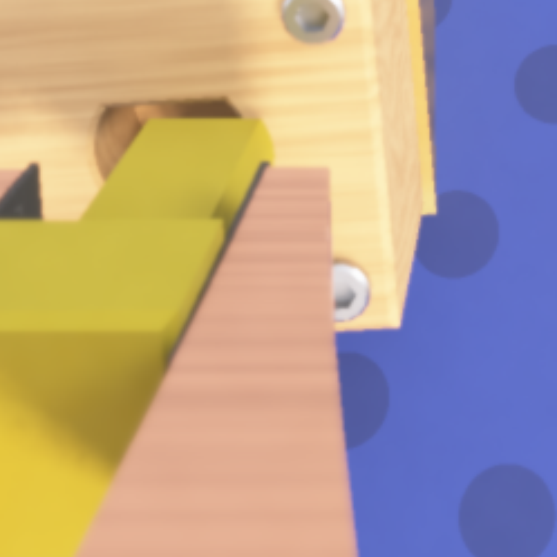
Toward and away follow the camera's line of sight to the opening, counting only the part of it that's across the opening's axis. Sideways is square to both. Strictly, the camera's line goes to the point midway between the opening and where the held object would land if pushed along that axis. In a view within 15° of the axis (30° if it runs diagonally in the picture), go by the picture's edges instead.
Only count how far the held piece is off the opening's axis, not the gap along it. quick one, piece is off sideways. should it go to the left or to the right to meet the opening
to the left
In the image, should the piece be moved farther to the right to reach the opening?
No
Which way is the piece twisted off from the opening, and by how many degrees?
Clockwise, 3.3°
